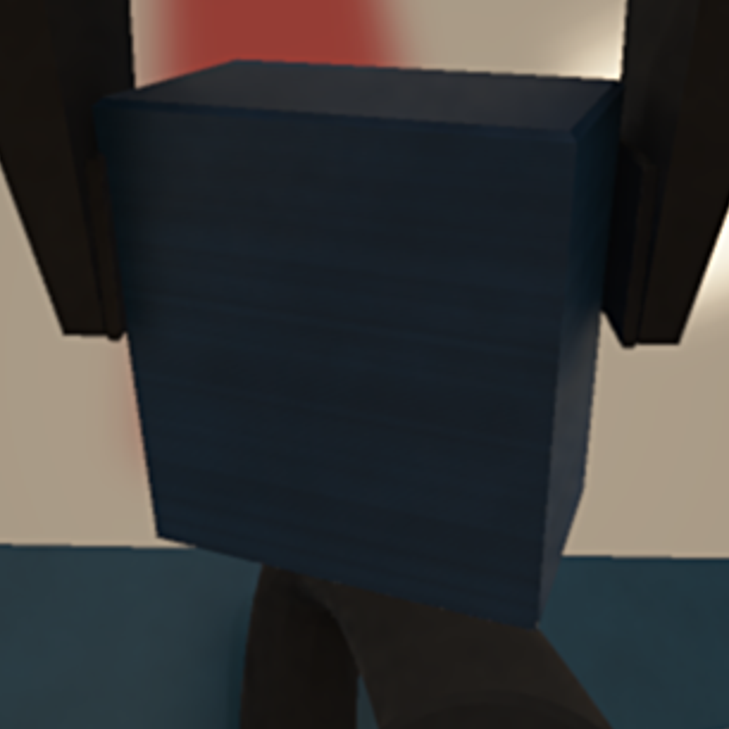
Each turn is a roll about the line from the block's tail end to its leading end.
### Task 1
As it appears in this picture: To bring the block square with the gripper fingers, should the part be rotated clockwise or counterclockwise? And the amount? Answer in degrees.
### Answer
Counterclockwise, 20°
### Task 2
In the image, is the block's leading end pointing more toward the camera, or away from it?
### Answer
Away
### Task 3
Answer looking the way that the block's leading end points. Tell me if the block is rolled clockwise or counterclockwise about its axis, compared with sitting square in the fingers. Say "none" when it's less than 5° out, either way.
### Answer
Clockwise
